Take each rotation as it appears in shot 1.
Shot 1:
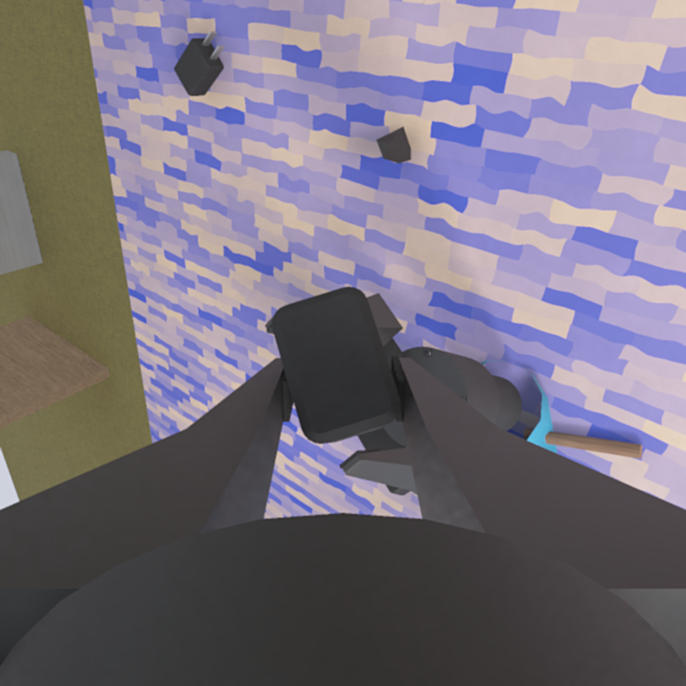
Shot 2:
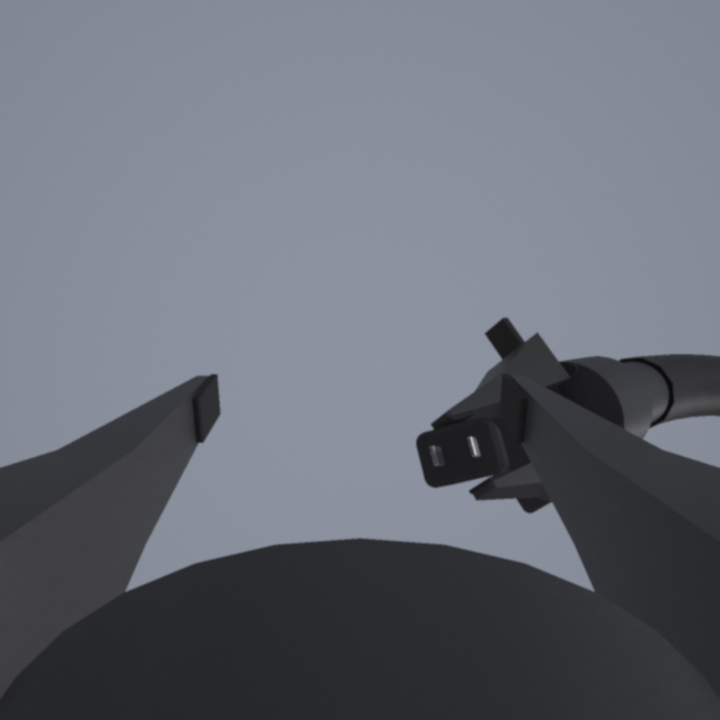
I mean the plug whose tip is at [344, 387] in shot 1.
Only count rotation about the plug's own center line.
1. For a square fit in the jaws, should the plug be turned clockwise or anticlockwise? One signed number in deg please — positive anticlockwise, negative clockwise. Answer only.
-17

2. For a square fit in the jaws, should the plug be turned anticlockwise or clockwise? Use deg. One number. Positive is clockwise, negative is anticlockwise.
17
